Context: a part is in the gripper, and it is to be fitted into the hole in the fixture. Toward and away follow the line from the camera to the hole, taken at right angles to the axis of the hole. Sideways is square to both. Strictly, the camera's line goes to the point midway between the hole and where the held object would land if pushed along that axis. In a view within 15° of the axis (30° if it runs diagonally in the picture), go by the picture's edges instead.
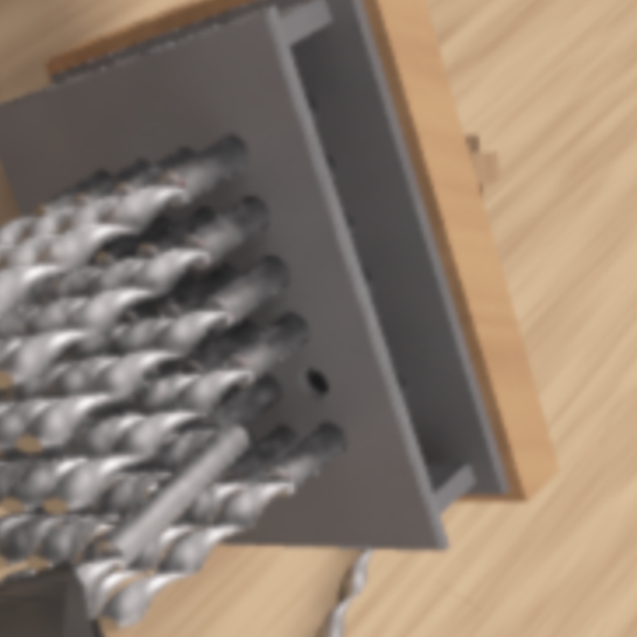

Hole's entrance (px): [313, 384]
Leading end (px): [236, 435]
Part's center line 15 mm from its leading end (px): [165, 503]
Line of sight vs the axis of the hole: 45°
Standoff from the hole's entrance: 13.5 mm
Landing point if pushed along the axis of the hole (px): [301, 384]
